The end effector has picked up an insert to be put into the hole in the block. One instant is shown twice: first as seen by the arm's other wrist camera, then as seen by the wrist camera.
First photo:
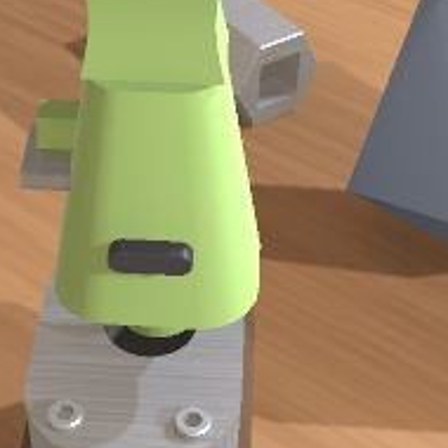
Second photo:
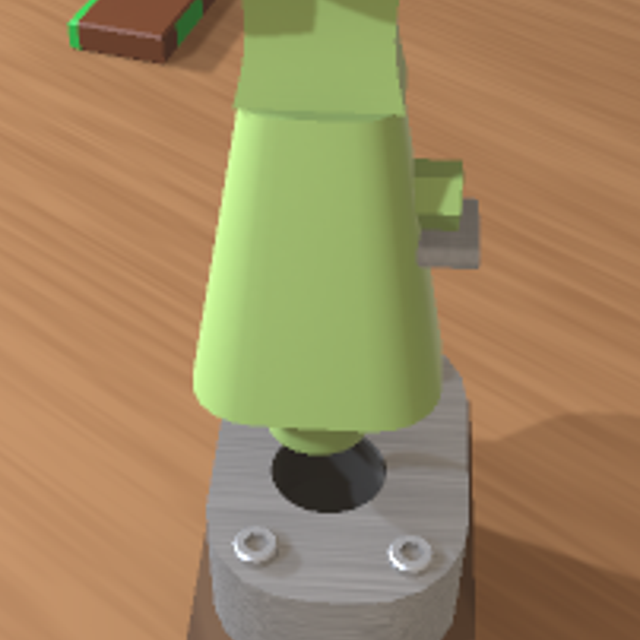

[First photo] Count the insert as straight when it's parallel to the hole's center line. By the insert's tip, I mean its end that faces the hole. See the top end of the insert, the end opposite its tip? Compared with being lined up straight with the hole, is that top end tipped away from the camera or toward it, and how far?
Toward the camera, 4 degrees.

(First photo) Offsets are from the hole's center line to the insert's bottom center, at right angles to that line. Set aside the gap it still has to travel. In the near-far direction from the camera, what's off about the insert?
It's too near the camera.

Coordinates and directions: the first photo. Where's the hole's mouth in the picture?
(150, 322)

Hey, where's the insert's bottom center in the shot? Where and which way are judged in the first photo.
(158, 305)

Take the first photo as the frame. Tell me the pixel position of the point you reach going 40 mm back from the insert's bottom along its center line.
(155, 5)

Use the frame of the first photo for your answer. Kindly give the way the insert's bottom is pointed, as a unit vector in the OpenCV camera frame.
[0.00, 0.59, 0.81]

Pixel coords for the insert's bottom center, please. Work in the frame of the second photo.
(318, 420)

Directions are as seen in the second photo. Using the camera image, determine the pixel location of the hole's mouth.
(328, 469)

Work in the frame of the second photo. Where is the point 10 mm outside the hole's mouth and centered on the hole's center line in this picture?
(330, 398)

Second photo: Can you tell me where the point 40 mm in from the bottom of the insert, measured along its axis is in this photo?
(322, 24)

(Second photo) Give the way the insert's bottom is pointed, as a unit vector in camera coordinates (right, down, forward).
[0.00, 0.72, 0.69]

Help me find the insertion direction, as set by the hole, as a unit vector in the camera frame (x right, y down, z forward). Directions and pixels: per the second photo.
[0.00, 0.67, 0.74]

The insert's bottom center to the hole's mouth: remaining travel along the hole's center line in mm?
5.0 mm

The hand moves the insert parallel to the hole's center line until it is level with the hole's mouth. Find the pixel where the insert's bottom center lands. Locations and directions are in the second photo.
(318, 454)

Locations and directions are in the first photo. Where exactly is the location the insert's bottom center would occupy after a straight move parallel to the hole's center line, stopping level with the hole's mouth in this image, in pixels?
(158, 334)
